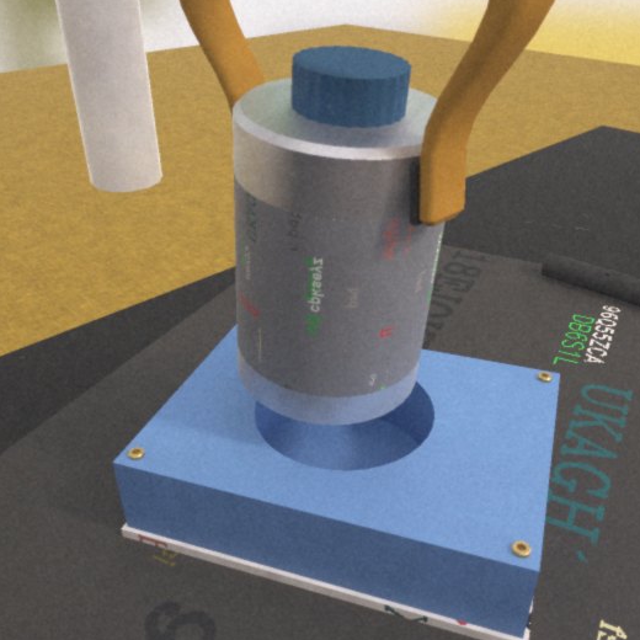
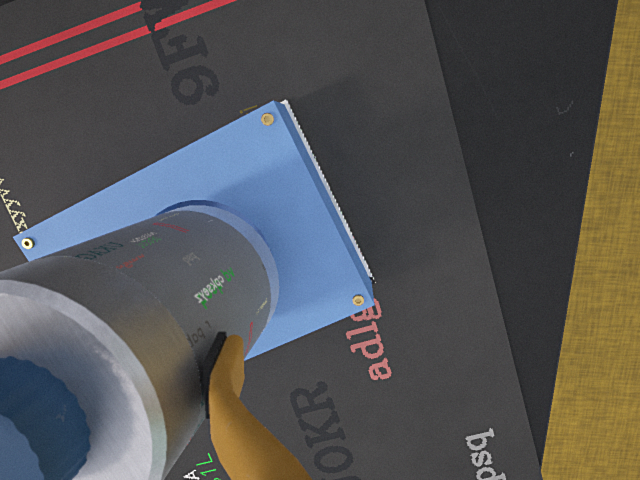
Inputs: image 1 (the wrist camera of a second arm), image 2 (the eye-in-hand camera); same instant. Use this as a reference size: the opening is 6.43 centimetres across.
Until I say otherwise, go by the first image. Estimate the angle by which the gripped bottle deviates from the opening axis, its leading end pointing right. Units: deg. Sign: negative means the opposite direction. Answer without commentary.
-4
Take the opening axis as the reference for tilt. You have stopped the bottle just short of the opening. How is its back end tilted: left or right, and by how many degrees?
Right, 4°
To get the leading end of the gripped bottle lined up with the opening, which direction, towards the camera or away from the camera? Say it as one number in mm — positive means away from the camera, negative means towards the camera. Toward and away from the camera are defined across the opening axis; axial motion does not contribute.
-3.4
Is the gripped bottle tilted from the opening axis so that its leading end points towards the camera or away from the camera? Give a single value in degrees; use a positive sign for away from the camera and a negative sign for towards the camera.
+4
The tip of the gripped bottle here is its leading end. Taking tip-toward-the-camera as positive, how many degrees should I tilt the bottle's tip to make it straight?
4 degrees
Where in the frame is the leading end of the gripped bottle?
x=327, y=367
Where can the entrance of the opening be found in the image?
x=344, y=408
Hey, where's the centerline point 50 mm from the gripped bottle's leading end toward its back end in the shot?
x=337, y=240
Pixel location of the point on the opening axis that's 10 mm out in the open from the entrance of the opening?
x=344, y=385
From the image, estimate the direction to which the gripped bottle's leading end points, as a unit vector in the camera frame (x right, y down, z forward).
[-0.07, 0.80, 0.60]
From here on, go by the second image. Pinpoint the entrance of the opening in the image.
x=204, y=270
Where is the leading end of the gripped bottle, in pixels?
x=207, y=278
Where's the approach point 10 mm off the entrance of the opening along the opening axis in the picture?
x=196, y=277
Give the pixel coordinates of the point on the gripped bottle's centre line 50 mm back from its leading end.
x=136, y=334
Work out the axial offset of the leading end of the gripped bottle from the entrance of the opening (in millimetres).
15.5 mm
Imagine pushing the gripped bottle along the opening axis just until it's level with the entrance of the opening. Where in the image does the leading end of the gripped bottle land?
x=218, y=266
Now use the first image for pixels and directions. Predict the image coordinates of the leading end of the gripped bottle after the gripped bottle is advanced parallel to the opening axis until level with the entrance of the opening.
x=327, y=402
